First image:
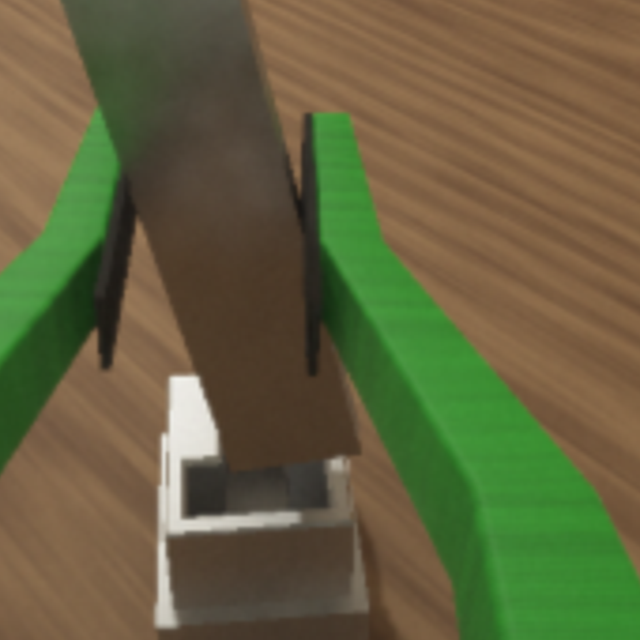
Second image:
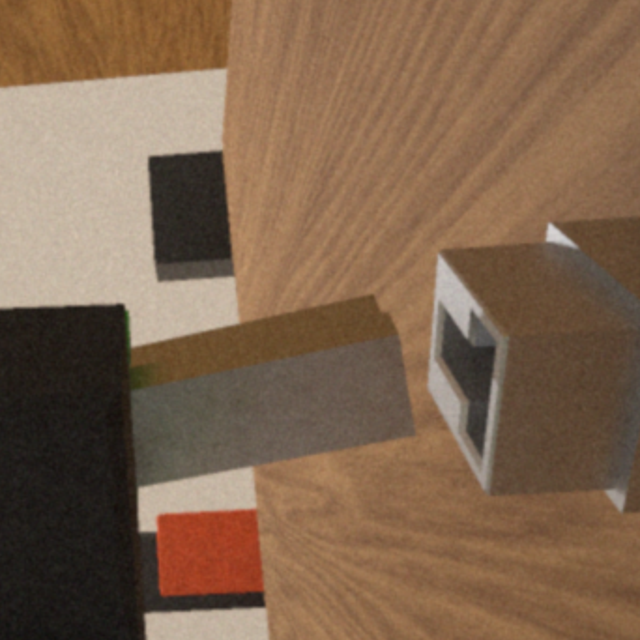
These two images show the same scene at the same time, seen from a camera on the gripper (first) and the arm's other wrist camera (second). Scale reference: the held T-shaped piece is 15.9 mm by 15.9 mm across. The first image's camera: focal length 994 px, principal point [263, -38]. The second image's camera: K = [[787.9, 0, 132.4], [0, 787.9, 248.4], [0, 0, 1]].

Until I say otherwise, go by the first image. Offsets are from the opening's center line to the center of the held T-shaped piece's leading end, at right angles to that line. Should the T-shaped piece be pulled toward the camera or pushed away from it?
pushed

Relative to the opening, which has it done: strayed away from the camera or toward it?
toward

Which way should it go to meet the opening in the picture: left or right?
Left

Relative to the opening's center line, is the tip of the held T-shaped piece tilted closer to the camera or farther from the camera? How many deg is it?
2° closer

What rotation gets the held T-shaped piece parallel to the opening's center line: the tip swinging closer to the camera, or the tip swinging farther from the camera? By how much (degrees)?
2° farther

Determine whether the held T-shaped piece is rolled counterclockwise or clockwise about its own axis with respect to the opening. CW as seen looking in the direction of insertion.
Clockwise

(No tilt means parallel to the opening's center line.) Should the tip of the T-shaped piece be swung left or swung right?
It should be swung left.

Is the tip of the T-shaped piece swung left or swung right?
It's swung right.

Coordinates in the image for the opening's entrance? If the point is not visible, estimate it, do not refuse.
[254, 443]

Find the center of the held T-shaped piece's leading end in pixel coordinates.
[294, 406]

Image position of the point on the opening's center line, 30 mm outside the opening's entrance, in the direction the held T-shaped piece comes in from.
[248, 279]

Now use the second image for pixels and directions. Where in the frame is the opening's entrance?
[460, 366]

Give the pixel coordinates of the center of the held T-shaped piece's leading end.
[391, 347]

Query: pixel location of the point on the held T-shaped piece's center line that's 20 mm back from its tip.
[238, 379]

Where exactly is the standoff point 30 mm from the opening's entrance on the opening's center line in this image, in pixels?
[234, 380]

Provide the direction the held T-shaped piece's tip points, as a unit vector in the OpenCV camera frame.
[0.96, -0.23, -0.17]

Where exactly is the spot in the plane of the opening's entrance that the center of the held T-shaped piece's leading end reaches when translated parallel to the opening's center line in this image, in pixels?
[470, 342]

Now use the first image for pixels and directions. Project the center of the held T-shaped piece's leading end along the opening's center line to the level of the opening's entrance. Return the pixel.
[295, 457]

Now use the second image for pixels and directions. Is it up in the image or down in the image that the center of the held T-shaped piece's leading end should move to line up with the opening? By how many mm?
3 mm down

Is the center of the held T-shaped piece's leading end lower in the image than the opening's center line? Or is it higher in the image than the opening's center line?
Higher
